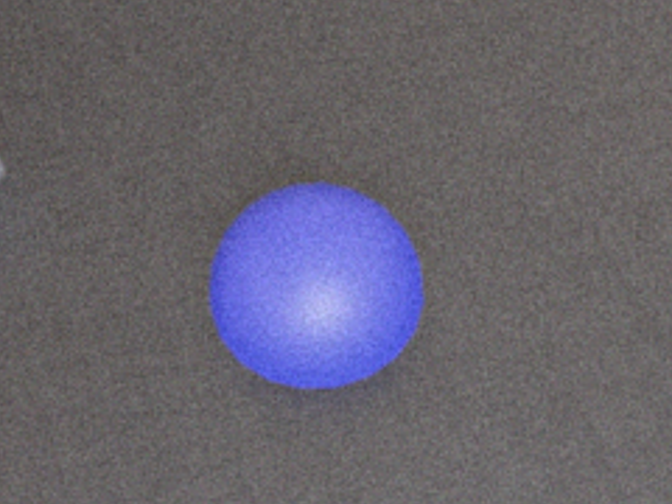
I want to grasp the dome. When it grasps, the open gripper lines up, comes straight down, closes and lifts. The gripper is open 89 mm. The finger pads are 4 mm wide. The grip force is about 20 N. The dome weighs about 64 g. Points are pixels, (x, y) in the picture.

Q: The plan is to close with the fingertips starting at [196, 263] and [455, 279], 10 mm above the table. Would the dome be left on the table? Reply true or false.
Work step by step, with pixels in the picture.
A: Way in: clear.
The fingers overlap it by 27 mm from their tips.
Width at the pads: 70 mm
Once gripped, the pads press on it about 15° from head-on.
Weight: about 64 g
Center of mass: [314, 270], 3 mm horizontally from the middle of where it's gripped
The pads can hold that.
Answer: false
